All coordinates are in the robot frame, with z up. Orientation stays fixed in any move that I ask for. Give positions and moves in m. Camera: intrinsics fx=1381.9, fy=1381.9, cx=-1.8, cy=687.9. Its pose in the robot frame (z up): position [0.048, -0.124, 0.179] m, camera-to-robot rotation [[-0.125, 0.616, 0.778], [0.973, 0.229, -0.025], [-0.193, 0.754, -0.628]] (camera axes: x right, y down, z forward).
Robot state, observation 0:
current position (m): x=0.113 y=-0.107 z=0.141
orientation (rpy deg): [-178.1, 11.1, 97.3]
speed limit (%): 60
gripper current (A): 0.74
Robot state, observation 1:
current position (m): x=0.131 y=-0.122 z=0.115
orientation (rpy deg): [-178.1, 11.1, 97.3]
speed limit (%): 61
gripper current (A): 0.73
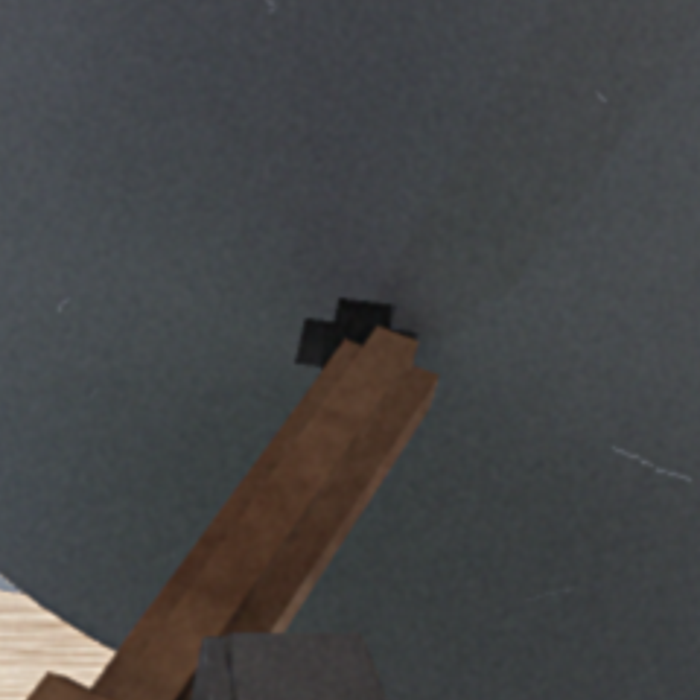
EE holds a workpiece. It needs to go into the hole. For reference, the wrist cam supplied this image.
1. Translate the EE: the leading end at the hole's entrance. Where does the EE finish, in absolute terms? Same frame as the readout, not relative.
x=0.131 y=-0.125 z=0.111
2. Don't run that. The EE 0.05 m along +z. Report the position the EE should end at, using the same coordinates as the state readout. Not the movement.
x=0.131 y=-0.122 z=0.165
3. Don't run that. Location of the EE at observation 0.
x=0.113 y=-0.107 z=0.141
